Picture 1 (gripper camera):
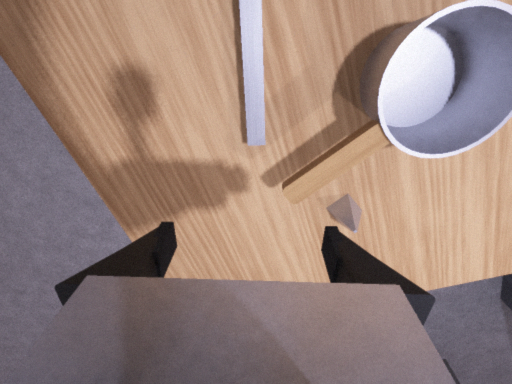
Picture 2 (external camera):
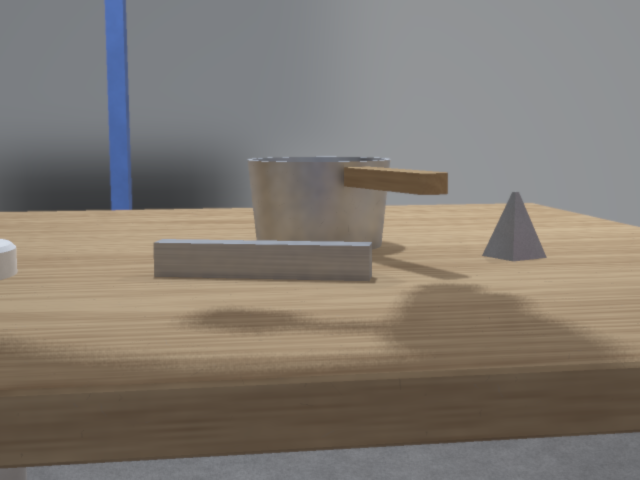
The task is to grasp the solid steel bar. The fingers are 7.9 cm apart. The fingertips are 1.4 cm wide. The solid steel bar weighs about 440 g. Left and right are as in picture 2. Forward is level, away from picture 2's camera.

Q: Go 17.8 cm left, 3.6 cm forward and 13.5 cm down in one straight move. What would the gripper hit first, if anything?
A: Nothing
